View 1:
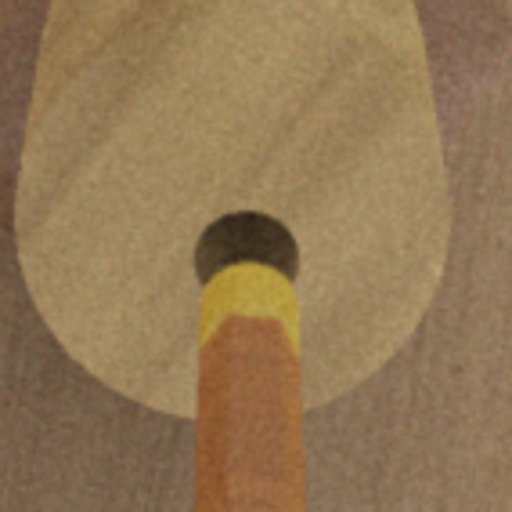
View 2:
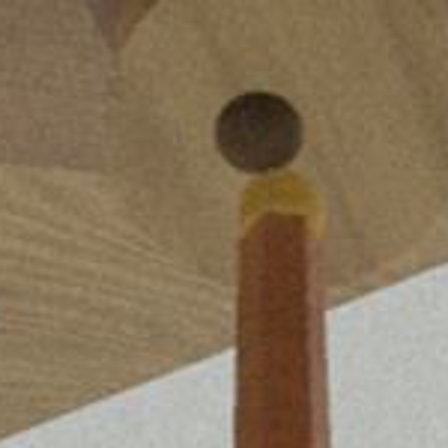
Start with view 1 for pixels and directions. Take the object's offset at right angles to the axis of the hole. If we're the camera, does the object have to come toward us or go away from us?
away from us
